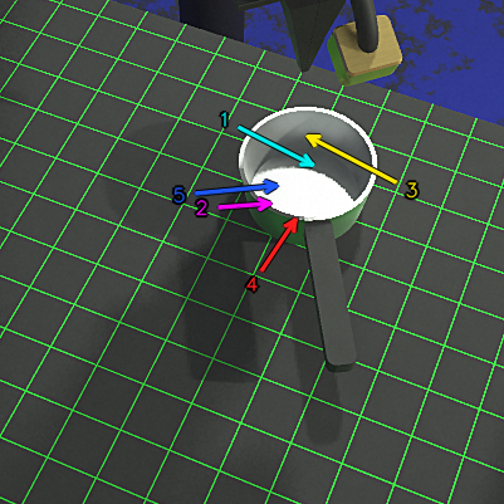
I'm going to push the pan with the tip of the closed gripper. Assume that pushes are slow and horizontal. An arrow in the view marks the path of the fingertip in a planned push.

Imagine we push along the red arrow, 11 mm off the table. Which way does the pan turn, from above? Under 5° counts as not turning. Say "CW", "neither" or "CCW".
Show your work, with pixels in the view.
The push goes from (261, 270) to (295, 220).
In the view, it goes mostly up.
The center of mass is at (307, 193). Projected to the push's height, it's at (307, 198).
The push's line passes through the center of mass.
Pushing up, through the center of mass, slides it with almost no turn.
Answer: neither
